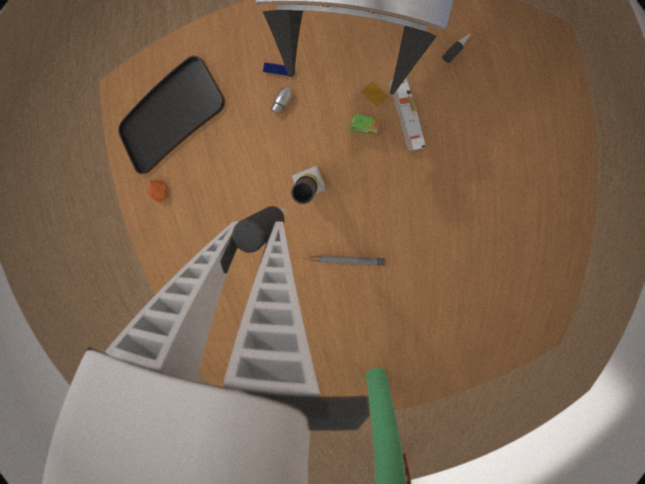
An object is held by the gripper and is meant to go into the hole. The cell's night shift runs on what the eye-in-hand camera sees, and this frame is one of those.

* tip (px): (284,209)
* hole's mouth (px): (302,192)
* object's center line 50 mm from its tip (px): (266,223)
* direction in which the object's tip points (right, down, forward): [0.07, -0.28, 0.96]
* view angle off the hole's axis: 10°
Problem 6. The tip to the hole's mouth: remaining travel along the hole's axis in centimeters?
Can't tell exactly from nearly end-on: probably 1.70 to 4.00 cm. A side view would help.
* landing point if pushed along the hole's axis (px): (290,202)
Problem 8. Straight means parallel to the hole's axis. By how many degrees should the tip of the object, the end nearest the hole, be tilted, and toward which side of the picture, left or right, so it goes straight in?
3° to the left
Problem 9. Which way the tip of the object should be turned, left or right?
It should be turned to the left.
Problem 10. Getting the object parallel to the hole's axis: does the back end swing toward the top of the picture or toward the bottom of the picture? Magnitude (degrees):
down, 4°
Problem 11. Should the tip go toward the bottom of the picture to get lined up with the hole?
no
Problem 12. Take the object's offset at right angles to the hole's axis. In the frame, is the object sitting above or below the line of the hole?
Below
